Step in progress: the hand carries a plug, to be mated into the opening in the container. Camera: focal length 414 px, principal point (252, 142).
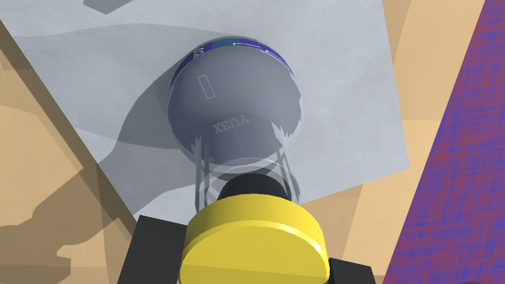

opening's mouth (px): (248, 202)
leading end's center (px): (253, 199)
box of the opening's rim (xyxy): [204, 166, 291, 234]
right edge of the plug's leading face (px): (286, 197)
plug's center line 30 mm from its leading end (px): (253, 273)
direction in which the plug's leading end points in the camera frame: [0.00, -0.54, 0.84]
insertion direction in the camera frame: [-0.10, -0.51, 0.85]
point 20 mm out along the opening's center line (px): (254, 244)
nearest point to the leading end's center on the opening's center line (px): (249, 208)
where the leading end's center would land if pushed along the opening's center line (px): (252, 193)
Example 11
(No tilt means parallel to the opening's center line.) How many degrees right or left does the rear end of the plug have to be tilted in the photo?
6° right.
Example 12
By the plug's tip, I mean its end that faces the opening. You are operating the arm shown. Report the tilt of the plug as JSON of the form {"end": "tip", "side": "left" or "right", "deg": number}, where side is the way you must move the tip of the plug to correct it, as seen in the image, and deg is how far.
{"end": "tip", "side": "left", "deg": 6}
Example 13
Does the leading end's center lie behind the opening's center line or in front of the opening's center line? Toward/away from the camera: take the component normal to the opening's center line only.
in front
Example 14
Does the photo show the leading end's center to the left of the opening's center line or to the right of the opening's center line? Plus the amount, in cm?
right, 0.17 cm
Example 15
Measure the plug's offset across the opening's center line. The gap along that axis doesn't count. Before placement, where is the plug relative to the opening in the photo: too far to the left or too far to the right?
It's too far to the right.
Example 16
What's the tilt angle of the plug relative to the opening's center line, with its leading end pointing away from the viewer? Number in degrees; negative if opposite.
-1
